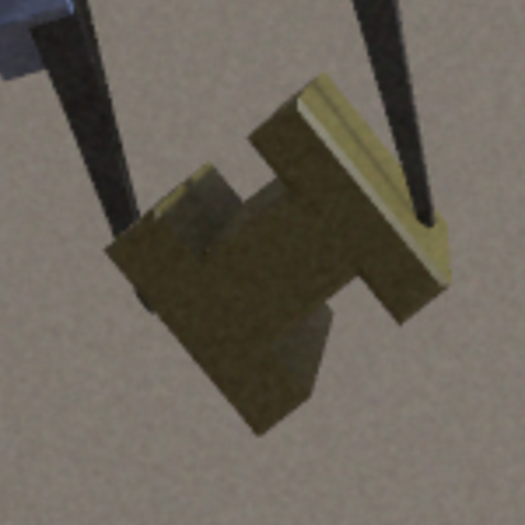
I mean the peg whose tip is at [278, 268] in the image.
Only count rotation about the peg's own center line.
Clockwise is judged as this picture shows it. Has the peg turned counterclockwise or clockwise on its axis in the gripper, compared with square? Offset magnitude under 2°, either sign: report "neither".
counterclockwise
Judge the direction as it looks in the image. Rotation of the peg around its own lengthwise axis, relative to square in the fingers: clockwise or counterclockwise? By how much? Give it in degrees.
counterclockwise, 21°
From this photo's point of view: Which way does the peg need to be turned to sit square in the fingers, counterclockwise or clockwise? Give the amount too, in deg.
clockwise, 21°
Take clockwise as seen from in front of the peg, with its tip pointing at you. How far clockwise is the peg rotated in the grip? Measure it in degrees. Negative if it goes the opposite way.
-21
